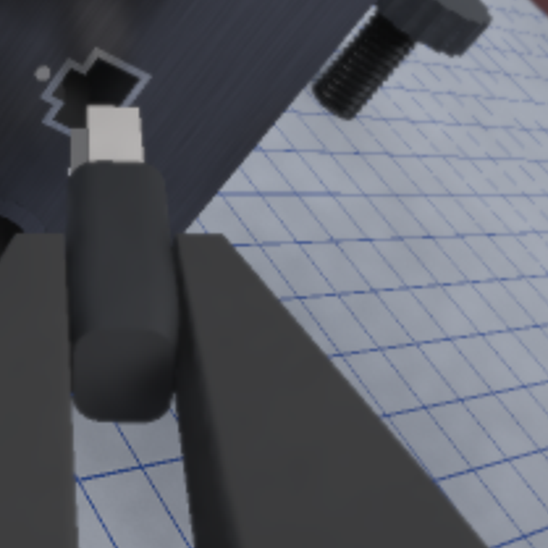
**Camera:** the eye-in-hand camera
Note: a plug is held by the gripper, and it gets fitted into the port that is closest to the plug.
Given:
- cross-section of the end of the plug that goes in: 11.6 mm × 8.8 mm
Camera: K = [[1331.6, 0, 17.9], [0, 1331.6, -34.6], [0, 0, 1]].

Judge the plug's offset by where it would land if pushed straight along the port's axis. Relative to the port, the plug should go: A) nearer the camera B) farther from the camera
A

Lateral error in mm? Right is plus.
1.5 mm

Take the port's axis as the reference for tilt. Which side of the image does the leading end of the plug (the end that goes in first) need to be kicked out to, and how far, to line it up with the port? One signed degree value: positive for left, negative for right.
2°

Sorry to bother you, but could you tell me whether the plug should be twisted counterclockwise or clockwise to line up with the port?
Clockwise

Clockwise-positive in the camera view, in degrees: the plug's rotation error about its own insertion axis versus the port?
-31°

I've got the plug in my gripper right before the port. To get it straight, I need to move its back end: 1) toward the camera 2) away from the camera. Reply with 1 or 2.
2

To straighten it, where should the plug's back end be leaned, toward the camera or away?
It should be leaned away from the camera.
